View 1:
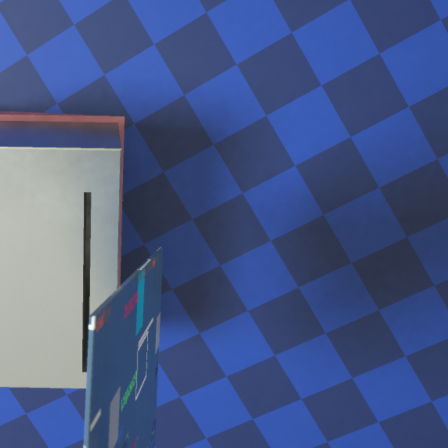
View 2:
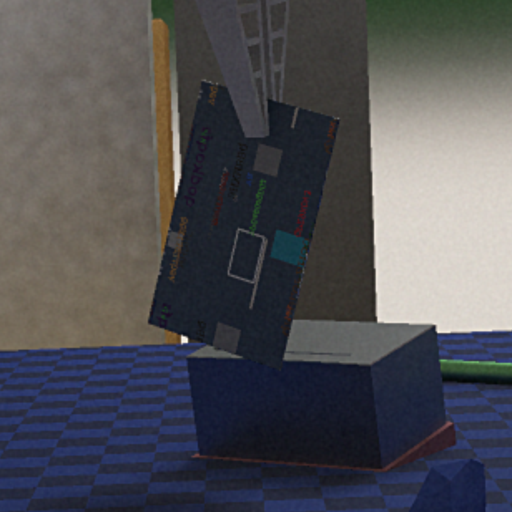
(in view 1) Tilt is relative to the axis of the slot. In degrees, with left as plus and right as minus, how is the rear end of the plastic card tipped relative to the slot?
+11°
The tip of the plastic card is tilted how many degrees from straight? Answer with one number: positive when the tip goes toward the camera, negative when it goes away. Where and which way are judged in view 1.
-17°
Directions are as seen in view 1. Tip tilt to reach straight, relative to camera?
17° toward the camera.
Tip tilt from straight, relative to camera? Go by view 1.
17° away from the camera.
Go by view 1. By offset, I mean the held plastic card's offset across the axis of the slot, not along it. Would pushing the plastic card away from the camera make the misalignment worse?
Yes
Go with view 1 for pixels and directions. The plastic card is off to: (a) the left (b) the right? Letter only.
b
